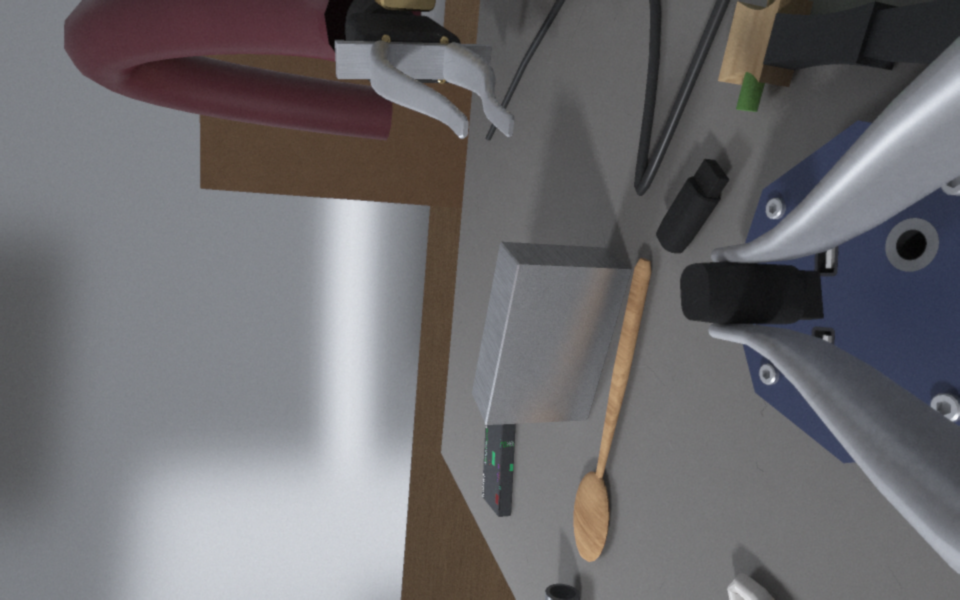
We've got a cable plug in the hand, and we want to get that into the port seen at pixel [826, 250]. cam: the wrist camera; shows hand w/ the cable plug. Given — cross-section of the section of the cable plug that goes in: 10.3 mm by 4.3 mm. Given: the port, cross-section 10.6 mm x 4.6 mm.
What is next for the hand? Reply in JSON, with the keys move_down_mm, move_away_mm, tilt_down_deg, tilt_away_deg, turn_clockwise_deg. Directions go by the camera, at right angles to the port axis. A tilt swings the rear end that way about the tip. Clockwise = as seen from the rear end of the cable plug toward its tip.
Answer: {"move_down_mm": -10.3, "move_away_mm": 6.8, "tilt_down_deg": 0, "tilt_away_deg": 0, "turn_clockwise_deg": 8}
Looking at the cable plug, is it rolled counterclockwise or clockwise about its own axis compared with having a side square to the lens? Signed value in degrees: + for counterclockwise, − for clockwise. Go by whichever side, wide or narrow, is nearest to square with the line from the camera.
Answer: +9
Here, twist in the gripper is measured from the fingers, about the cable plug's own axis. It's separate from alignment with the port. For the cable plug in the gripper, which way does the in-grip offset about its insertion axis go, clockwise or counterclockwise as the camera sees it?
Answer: counterclockwise
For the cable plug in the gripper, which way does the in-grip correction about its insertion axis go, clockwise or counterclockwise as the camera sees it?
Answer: clockwise
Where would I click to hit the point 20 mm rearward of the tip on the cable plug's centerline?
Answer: (739, 293)
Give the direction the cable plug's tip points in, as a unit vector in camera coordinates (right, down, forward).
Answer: [0.95, 0.02, 0.31]
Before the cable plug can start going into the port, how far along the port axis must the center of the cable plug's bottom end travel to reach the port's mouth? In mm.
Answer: 9.8 mm
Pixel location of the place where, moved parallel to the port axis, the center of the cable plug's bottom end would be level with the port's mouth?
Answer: (848, 296)
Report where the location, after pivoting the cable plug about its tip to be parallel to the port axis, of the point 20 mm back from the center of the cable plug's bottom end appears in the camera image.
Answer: (739, 293)
